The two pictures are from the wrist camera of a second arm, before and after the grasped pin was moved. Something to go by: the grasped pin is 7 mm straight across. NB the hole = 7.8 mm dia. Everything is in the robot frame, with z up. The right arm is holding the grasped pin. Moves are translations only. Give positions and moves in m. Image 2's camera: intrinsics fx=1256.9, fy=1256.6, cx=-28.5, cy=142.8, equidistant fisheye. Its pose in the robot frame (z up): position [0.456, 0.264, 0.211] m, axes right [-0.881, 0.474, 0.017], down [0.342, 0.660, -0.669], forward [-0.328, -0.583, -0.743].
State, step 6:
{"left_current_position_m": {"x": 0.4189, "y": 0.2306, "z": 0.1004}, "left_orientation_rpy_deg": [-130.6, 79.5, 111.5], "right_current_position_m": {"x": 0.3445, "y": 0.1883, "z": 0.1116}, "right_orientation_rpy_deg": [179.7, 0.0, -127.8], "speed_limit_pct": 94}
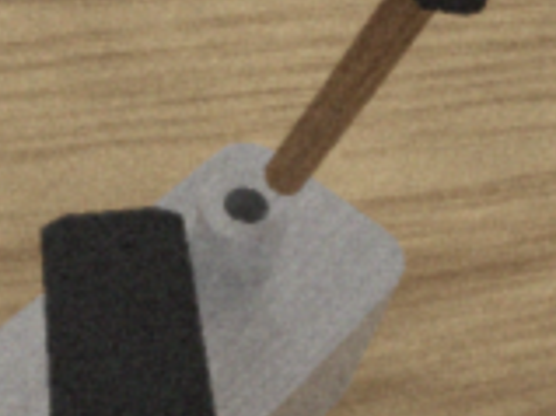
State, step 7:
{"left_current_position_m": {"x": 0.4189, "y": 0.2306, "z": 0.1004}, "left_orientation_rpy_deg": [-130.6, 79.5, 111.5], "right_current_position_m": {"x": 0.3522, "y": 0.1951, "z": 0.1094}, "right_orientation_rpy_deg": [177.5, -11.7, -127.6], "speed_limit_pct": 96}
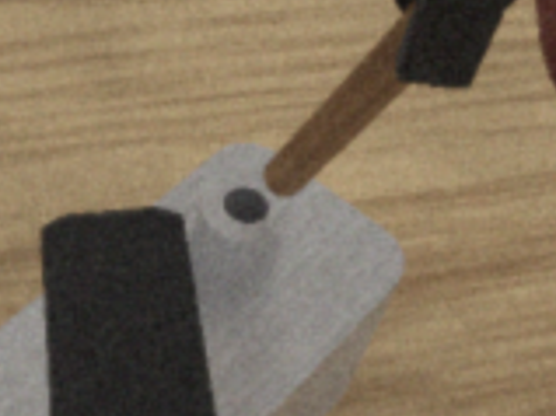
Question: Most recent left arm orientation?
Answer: [-130.6, 79.5, 111.5]
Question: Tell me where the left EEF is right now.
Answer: {"x": 0.4189, "y": 0.2306, "z": 0.1004}
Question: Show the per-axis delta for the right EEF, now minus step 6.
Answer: {"x": 0.0077, "y": 0.0068, "z": -0.0022}
